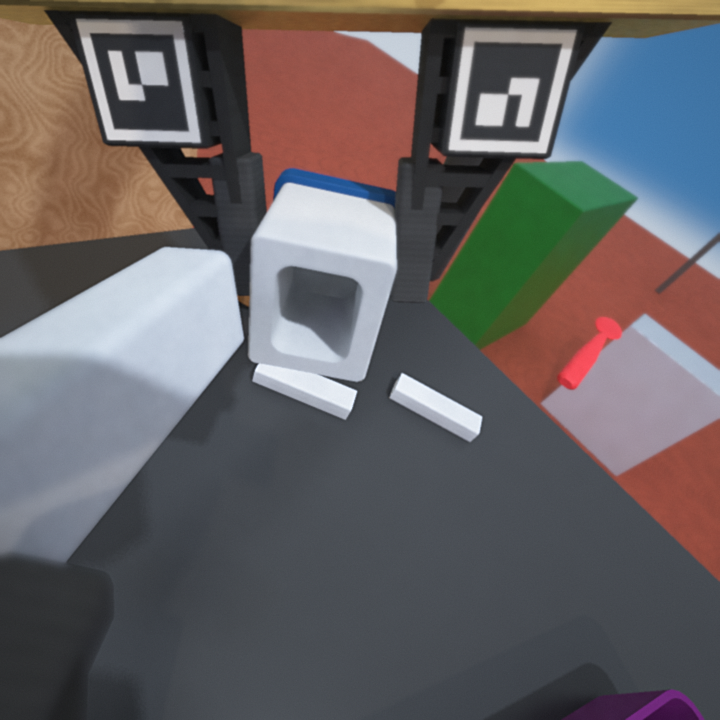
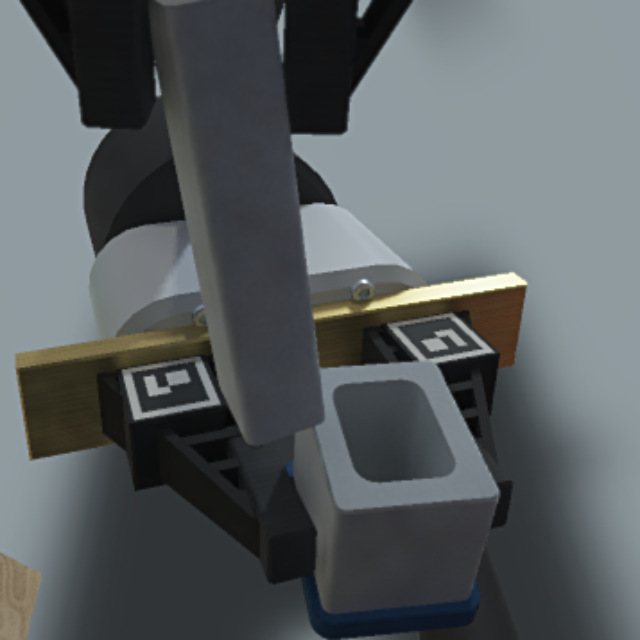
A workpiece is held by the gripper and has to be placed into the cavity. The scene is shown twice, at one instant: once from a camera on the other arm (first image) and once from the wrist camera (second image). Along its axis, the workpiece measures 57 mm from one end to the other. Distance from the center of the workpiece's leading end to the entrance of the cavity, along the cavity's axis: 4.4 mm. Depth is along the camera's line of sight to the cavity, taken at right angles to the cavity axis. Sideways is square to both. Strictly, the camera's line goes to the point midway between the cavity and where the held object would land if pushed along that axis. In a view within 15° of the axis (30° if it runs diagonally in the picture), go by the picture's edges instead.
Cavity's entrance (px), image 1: (314, 318)
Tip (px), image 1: (202, 298)
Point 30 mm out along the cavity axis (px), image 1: (277, 471)
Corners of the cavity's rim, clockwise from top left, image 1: (276, 262), (367, 280), (346, 365), (269, 350)
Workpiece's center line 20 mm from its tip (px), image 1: (117, 372)
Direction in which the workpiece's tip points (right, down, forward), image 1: [0.19, -0.54, 0.82]
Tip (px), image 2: (269, 399)
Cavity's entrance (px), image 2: (390, 427)
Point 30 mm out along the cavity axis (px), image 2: (418, 255)
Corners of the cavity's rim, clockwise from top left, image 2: (328, 384), (418, 378), (462, 475), (358, 484)
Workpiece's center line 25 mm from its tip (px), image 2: (244, 246)
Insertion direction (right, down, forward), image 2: [0.00, 0.85, 0.52]
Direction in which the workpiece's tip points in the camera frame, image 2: [0.15, 0.89, 0.43]
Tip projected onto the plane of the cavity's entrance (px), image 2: (269, 421)
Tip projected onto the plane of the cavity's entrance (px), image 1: (212, 283)
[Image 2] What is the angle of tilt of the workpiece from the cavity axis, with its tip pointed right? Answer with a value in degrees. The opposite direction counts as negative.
9.6
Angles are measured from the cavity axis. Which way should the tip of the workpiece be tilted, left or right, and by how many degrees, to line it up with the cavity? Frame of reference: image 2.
Left, 9.6 degrees
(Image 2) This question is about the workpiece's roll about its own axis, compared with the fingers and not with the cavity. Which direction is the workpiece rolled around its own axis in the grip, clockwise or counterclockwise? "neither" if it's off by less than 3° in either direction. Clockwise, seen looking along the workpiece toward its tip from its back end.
Counterclockwise
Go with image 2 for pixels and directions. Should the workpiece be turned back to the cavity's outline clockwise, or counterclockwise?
clockwise
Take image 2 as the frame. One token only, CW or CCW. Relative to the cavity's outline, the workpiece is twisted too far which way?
CCW
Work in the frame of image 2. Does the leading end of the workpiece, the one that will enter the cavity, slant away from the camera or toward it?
toward
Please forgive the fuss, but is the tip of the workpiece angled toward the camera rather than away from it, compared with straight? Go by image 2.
Yes
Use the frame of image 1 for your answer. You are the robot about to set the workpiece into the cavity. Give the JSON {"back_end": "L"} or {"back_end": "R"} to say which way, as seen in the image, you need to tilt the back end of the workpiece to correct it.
{"back_end": "R"}
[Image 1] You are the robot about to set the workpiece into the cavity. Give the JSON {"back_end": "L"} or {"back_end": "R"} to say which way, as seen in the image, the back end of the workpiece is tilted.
{"back_end": "L"}
